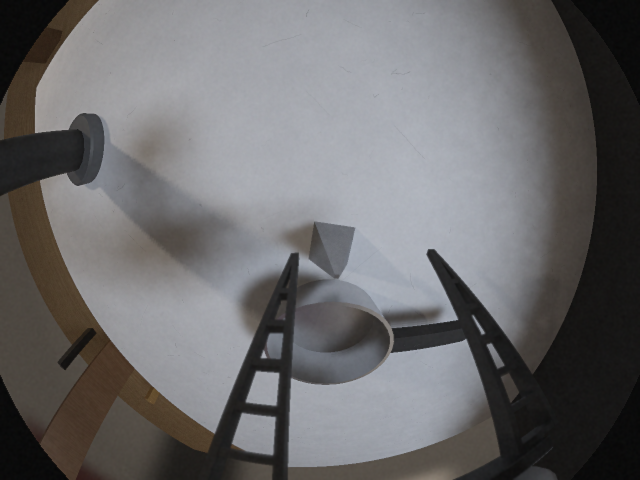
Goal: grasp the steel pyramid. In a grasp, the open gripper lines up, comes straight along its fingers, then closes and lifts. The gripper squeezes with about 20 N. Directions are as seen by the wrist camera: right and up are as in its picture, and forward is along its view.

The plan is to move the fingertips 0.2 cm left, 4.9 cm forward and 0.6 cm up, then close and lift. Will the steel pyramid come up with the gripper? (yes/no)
no

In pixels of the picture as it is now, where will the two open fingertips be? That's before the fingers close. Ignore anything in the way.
(302, 242) and (395, 240)

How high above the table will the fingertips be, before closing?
2.3 cm
